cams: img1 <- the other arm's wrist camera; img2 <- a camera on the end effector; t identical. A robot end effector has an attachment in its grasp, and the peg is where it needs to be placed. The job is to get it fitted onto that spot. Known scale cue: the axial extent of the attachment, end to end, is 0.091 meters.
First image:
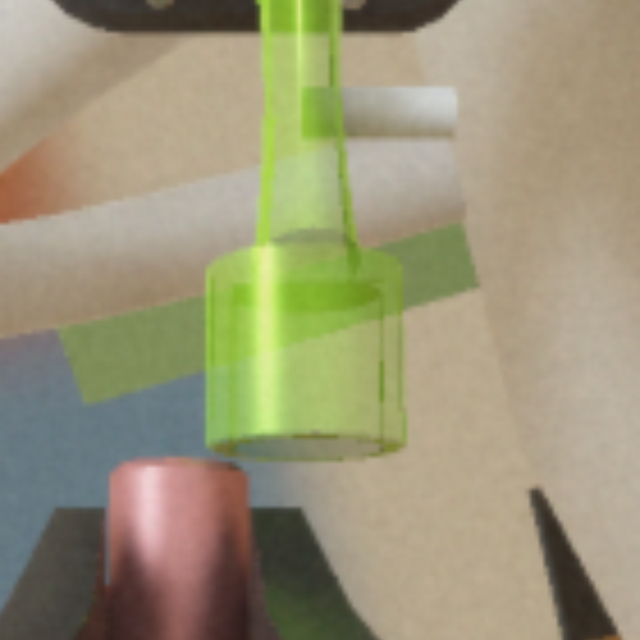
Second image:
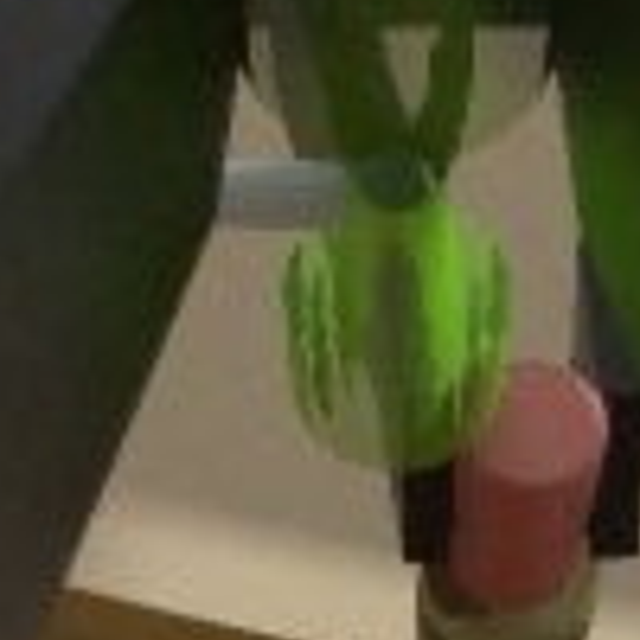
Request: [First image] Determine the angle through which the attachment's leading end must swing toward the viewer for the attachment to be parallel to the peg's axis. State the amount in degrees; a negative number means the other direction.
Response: 1
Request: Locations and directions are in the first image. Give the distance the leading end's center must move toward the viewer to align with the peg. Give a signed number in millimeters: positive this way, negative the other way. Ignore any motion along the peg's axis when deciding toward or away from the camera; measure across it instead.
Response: -3.6
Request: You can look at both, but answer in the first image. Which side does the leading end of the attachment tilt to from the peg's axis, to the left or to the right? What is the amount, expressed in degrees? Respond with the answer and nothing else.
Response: 0 degrees
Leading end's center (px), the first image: (307, 449)
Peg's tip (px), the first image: (180, 467)
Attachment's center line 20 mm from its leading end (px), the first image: (304, 228)
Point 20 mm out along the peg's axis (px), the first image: (181, 252)
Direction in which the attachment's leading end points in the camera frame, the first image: [-0.01, 0.97, -0.24]
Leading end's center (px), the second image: (396, 378)
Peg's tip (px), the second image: (532, 424)
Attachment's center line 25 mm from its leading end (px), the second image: (396, 238)
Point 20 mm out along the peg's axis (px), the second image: (547, 324)
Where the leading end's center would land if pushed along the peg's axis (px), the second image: (396, 383)
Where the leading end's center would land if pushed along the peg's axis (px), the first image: (307, 461)
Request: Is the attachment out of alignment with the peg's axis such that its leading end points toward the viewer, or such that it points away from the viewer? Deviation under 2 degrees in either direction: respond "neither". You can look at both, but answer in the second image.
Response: neither
